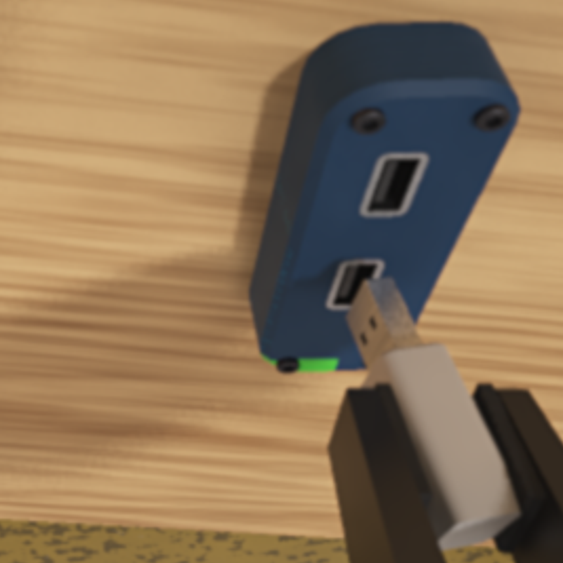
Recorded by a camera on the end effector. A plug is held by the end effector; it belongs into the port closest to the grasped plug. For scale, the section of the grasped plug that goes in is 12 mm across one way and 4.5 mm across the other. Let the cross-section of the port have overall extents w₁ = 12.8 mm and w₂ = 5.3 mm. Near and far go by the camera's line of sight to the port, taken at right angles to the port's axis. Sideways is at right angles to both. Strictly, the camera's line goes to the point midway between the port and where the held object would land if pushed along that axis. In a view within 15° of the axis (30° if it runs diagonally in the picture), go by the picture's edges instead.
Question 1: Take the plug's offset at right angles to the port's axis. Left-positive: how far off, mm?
-1 mm
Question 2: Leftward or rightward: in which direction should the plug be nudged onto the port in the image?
Leftward
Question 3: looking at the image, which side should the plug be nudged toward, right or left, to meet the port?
left
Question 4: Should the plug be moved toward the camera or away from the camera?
away from the camera
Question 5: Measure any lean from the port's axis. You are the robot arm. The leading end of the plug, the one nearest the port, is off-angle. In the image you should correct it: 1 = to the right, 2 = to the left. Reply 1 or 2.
1
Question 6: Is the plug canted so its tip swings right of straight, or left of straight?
Left
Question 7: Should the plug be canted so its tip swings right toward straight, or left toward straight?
Right
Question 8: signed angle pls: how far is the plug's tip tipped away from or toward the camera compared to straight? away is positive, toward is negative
-5.7°
